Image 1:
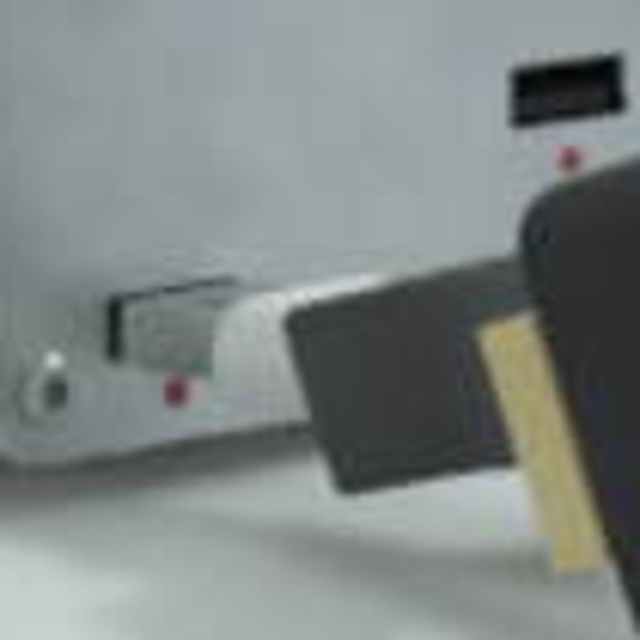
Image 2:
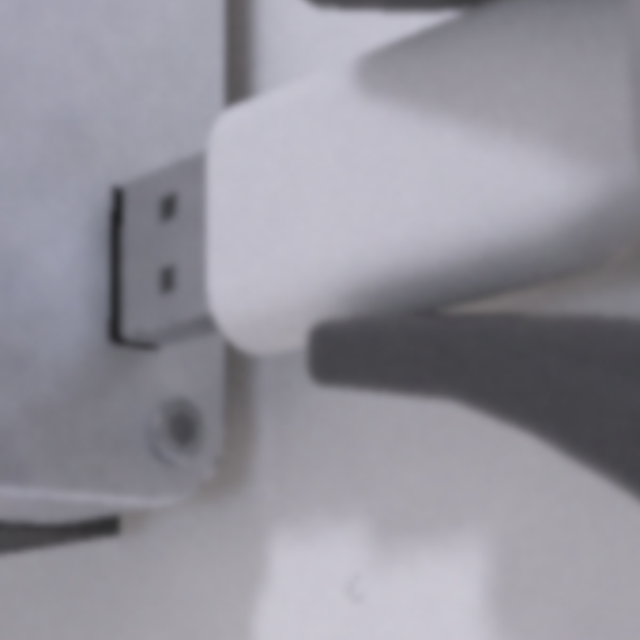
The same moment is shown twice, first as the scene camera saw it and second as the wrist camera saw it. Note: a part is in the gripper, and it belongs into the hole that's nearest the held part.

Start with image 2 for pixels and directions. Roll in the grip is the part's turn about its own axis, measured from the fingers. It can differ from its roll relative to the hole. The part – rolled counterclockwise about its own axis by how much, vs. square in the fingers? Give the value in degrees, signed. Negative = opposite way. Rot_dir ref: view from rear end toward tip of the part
-11
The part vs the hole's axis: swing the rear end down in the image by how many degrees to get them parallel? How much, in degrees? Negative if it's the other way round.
0
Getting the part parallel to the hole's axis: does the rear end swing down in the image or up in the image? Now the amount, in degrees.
0 degrees
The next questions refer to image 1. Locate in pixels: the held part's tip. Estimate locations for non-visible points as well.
(185, 321)
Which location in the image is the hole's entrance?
(172, 319)
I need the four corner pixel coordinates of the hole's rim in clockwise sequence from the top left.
(105, 297), (237, 275), (238, 341), (106, 364)
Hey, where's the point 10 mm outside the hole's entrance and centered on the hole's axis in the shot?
(271, 336)
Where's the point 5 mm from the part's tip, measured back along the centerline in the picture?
(235, 330)
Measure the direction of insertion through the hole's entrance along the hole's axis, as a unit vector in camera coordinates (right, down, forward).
[-0.76, -0.11, 0.63]
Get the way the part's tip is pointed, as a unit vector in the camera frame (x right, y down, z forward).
[-0.76, -0.12, 0.63]
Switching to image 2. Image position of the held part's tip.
(145, 264)
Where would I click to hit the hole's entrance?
(135, 267)
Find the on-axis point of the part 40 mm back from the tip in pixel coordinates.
(552, 129)
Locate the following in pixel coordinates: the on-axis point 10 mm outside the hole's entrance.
(218, 240)
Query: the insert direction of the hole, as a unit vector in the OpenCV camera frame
[-0.70, 0.21, 0.68]
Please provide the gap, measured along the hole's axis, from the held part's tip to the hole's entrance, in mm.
1.3 mm
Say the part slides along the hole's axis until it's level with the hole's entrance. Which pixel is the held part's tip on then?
(135, 267)
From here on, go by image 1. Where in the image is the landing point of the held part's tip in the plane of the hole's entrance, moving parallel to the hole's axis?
(172, 319)
